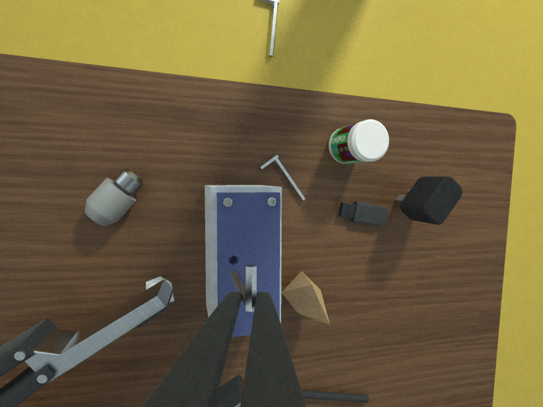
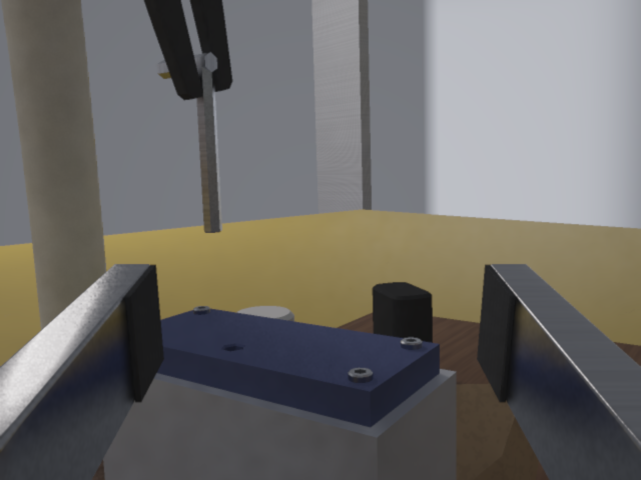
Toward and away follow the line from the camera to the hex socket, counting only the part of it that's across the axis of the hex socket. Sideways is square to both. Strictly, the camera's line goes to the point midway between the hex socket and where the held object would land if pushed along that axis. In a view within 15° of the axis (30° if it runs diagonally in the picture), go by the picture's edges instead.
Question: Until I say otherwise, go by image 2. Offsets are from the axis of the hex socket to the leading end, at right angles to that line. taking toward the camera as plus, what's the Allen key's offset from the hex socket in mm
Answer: +2.4 mm
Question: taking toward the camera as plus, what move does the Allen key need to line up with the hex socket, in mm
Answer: -2.4 mm
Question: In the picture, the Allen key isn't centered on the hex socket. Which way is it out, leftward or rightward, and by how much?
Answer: Leftward, 3.6 mm
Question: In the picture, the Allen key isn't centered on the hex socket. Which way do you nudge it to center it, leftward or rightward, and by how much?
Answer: Rightward, 3.6 mm
